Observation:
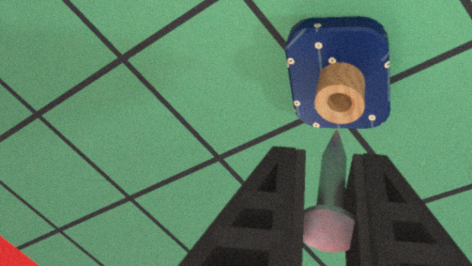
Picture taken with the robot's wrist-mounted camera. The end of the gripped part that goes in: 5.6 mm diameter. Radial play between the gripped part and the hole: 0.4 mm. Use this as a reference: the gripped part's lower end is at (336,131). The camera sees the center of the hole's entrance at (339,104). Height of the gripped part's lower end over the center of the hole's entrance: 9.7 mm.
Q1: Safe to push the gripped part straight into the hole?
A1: Yes. It's lined up and straight, so push it straight in.
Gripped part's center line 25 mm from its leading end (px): (328,223)
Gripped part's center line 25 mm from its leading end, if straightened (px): (328,223)
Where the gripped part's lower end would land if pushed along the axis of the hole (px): (339,104)
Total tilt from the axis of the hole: 0°
